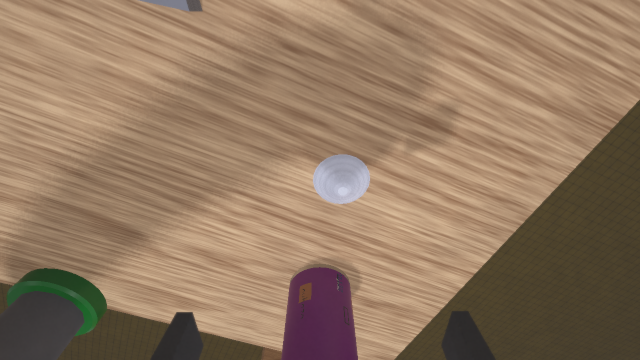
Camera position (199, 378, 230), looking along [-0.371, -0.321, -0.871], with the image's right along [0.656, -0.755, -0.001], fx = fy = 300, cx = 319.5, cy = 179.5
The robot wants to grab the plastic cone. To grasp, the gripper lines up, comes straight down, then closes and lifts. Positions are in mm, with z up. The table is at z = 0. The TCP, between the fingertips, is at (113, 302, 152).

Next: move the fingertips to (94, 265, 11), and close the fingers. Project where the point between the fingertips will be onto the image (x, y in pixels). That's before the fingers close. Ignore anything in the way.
(338, 210)

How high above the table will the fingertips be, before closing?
11 mm

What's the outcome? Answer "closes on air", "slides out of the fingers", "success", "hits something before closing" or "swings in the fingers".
closes on air

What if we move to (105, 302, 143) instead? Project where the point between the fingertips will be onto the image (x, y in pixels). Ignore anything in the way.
(311, 318)

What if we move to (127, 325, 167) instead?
(297, 321)

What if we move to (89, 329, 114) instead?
(254, 263)

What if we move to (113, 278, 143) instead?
(360, 333)

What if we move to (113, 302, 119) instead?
(321, 269)

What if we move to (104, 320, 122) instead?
(282, 268)

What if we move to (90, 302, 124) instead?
(293, 301)

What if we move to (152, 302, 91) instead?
(368, 192)
